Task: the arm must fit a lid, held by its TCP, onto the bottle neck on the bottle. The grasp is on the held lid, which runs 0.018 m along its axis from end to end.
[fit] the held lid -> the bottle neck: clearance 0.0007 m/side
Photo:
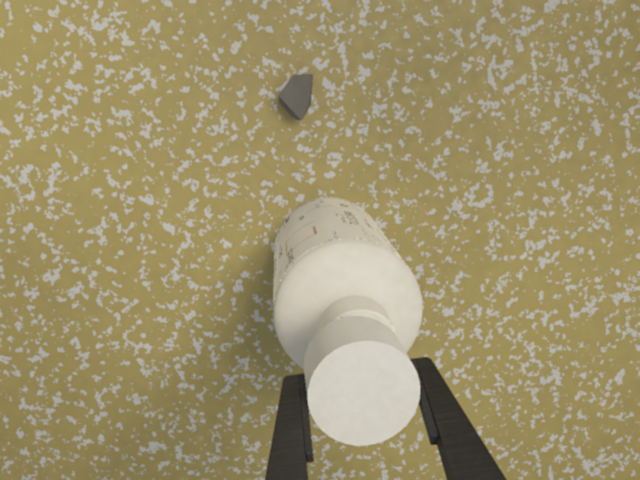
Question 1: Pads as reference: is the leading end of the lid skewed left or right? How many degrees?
1° left

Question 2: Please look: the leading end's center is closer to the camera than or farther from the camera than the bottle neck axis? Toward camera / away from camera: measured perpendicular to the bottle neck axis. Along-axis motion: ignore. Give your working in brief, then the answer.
Leading end at [354, 363], bottle neck at [359, 346]
Gap along the axis ≈ 13.2 mm
Pushed straight on, it lands at [348, 342]
Its miss has a component of 7.2 px closer to the camera
Scale that way ≈ 3.03 px/mm
Offset = 7.2 / 3.03 = 2.4 mm
Answer: Closer

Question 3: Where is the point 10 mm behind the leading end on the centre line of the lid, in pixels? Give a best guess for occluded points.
[359, 379]

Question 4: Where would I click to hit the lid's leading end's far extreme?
[367, 406]

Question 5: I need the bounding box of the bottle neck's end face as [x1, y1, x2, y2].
[322, 311, 396, 380]

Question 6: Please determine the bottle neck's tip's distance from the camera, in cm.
17.3 cm

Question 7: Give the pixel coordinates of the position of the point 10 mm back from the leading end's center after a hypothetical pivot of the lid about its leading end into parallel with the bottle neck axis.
[359, 381]
